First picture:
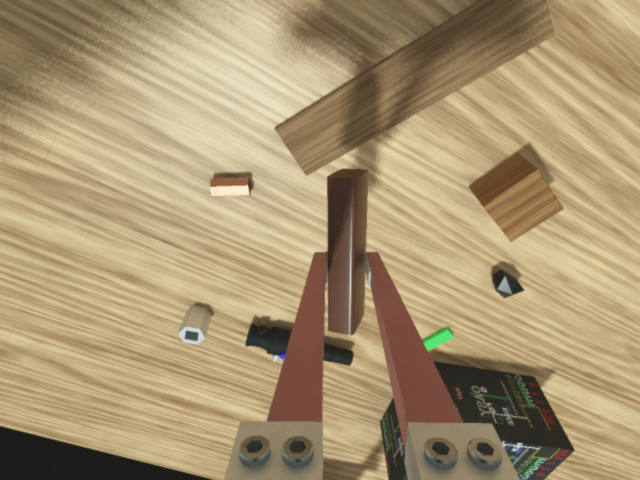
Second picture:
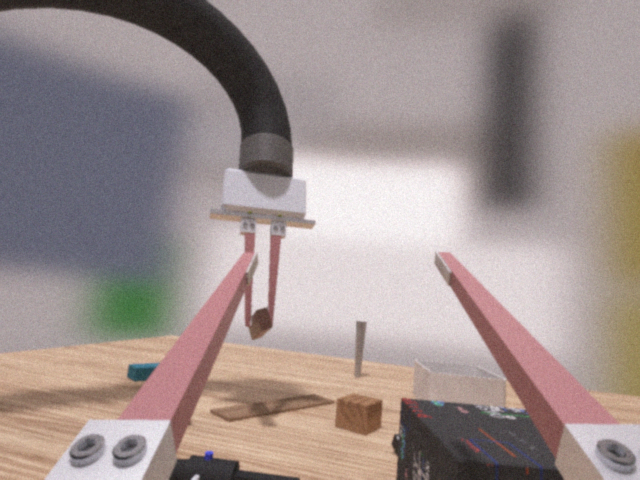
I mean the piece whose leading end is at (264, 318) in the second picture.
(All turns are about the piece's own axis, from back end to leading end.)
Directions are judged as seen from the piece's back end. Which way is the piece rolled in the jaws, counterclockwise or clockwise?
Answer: clockwise

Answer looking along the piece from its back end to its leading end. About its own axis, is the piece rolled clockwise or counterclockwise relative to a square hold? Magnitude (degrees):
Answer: clockwise, 19°
